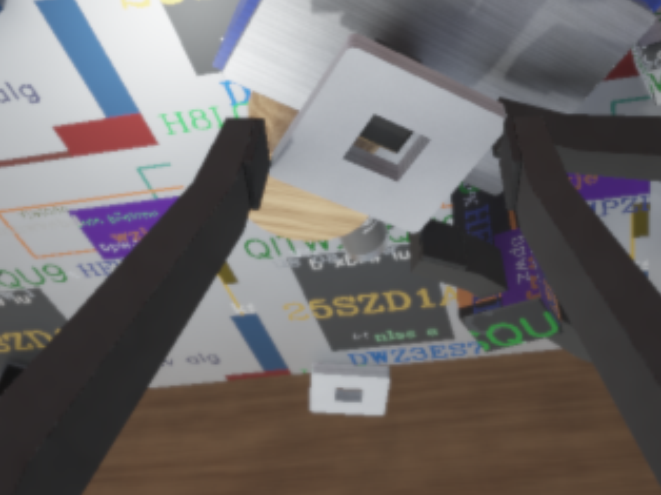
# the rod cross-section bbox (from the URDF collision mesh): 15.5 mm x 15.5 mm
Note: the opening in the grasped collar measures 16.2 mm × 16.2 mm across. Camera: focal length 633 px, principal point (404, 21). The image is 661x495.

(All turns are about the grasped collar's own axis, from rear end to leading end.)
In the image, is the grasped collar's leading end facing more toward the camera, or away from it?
away
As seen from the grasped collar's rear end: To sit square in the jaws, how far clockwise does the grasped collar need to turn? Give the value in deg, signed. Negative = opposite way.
-31
